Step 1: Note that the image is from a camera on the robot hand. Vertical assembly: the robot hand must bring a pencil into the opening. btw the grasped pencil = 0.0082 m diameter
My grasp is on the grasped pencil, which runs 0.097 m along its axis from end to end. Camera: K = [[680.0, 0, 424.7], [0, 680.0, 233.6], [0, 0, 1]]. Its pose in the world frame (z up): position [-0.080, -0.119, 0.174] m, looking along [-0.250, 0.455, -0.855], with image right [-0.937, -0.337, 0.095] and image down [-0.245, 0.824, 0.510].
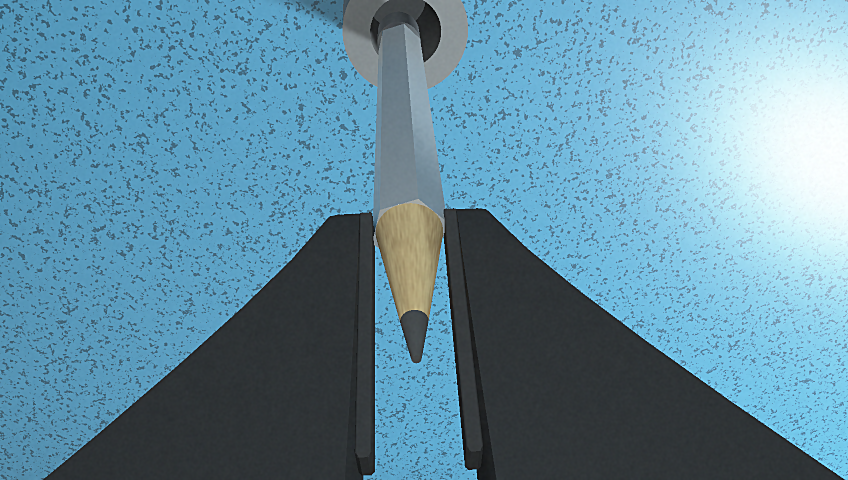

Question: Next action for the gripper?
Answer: Tilt the pencil's back end 2.7° right, pivoting on its leading end. Then guide it straight in.
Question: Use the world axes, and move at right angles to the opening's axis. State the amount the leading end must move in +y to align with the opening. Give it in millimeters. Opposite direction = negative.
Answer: -0.1
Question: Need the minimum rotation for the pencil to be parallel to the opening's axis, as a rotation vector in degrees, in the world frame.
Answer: [2, -2, 0]
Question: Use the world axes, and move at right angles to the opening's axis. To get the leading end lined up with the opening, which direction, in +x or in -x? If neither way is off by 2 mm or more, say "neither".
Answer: neither
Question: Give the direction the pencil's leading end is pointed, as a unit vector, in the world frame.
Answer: [-0.04, -0.03, -1.00]
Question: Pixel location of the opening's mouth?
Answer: [405, 32]
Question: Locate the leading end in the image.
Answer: [398, 31]
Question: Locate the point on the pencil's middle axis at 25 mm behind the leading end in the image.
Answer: [400, 71]
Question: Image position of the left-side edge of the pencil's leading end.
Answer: [382, 31]
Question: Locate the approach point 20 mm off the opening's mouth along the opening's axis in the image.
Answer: [413, 61]
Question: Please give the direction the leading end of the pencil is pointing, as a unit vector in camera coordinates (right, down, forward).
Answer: [-0.05, -0.53, 0.85]
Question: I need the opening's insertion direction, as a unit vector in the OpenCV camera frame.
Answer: [-0.09, -0.51, 0.85]
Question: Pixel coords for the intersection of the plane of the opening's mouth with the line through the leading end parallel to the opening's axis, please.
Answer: [398, 31]
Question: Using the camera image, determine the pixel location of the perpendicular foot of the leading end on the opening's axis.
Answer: [405, 33]
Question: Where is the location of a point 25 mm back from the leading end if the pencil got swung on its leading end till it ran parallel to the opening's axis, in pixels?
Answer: [407, 69]
